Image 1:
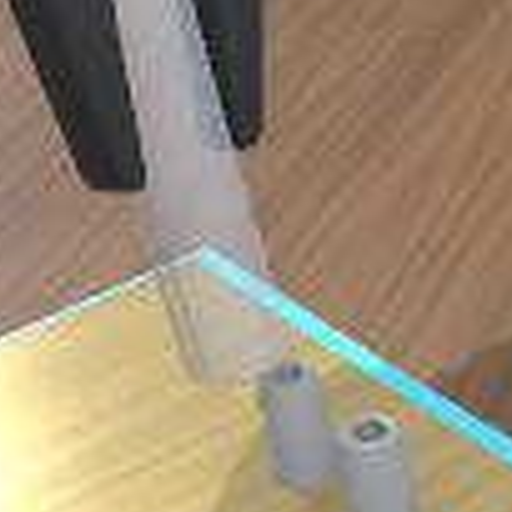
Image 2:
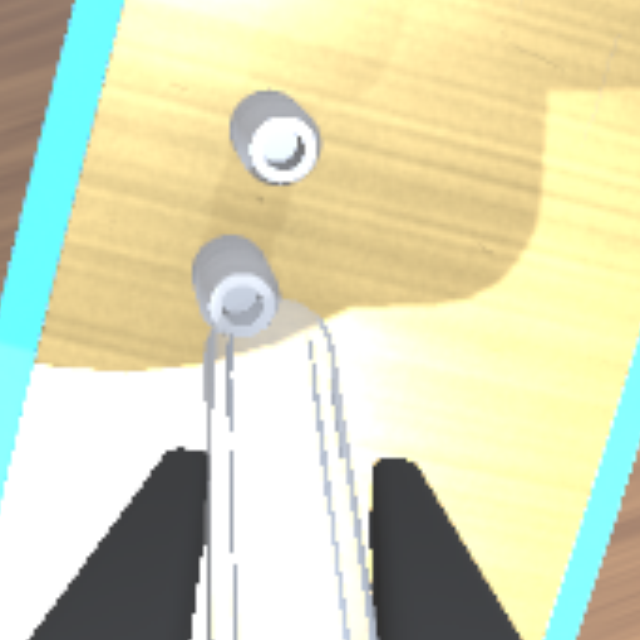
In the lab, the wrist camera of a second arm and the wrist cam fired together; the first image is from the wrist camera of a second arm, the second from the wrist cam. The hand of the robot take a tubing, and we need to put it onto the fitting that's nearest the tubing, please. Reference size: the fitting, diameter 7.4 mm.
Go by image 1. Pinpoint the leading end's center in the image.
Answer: (241, 363)
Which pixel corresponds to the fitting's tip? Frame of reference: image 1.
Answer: (286, 374)
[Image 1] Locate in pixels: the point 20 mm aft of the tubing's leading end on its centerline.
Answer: (185, 186)
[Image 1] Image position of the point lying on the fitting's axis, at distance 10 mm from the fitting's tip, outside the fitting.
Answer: (270, 294)
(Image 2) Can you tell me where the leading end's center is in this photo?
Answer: (269, 354)
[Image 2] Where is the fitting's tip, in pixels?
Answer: (242, 305)
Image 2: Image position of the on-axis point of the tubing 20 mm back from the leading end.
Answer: (278, 477)
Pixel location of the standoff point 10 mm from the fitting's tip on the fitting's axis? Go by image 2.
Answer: (253, 335)
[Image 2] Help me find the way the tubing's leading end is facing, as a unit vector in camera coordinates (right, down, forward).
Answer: [-0.08, -0.33, 0.94]
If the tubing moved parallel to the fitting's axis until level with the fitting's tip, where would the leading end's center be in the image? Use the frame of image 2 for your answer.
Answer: (268, 350)
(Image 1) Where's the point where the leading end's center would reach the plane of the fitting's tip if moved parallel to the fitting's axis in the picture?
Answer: (243, 374)
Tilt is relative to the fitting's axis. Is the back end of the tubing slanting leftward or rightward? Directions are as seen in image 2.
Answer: It slants leftward.
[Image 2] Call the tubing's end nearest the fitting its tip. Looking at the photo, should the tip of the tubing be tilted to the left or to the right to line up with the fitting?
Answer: To the left.
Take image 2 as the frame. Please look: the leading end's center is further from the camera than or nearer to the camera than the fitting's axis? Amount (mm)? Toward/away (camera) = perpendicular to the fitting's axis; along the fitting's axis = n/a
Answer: 5 mm further
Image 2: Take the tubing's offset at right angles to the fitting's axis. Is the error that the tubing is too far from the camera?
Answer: Yes
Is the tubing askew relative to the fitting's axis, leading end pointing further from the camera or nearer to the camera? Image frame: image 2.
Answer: nearer
